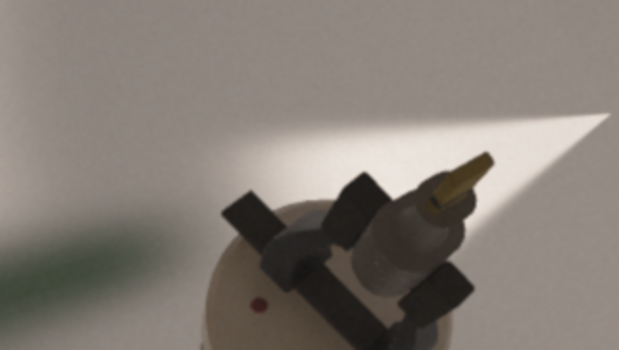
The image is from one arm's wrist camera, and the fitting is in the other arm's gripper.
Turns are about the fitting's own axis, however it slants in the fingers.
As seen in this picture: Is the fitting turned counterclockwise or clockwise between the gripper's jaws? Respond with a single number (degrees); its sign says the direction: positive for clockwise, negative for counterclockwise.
10

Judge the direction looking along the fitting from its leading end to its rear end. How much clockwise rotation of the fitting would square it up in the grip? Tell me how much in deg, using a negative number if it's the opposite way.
-10

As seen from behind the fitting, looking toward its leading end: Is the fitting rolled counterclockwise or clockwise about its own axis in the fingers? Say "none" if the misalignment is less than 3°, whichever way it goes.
Counterclockwise
